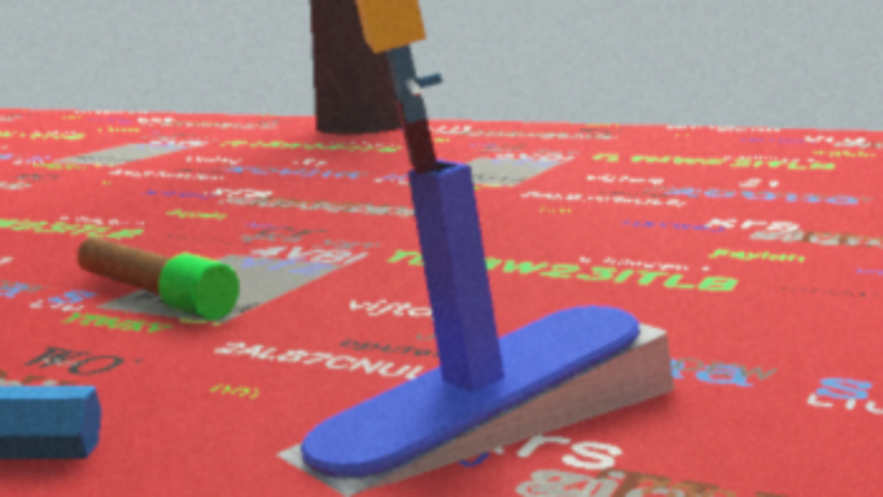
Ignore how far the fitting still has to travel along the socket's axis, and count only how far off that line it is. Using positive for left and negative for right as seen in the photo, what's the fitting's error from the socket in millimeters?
+2.5 mm
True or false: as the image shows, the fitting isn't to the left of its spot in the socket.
False
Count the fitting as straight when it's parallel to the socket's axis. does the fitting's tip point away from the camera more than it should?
yes
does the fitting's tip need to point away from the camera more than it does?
no
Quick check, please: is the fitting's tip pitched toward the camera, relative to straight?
No
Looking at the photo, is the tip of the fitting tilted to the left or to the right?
To the right.
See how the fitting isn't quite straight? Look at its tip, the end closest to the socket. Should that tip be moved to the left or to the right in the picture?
Left
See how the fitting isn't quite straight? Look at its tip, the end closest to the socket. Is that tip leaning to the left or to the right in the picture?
Right
